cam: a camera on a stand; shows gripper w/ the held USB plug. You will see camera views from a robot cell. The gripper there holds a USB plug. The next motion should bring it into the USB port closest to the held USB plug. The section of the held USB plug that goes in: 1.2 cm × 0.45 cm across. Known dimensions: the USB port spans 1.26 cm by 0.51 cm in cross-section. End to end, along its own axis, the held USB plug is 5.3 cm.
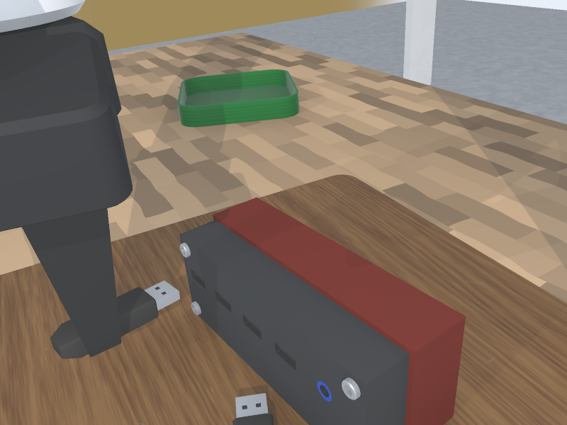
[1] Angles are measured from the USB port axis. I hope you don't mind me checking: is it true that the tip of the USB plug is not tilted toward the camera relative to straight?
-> Yes
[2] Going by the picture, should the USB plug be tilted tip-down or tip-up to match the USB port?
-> tip-down
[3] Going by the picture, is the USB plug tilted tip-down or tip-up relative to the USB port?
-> tip-up
